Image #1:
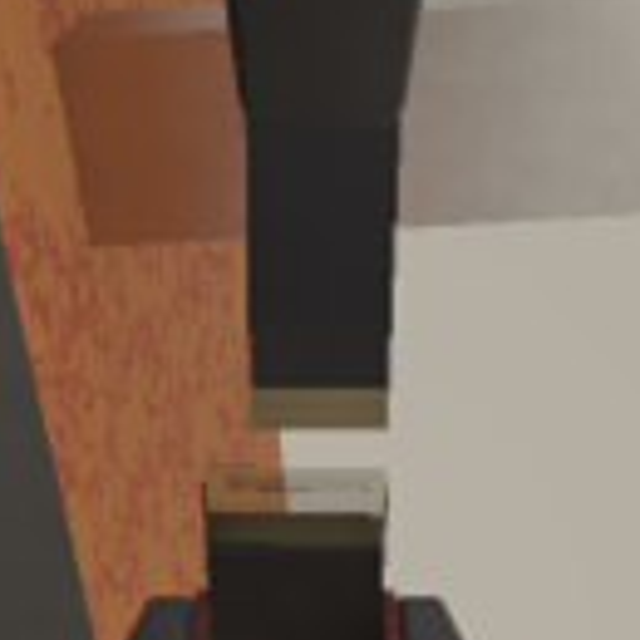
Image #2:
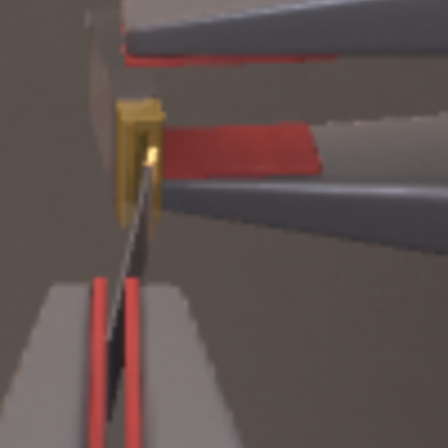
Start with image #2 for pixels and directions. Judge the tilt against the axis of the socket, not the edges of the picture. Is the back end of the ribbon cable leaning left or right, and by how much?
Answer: Left, 16.9°
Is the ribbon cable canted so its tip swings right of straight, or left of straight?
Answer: Right
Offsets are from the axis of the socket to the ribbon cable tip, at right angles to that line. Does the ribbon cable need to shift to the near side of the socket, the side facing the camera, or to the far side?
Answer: far
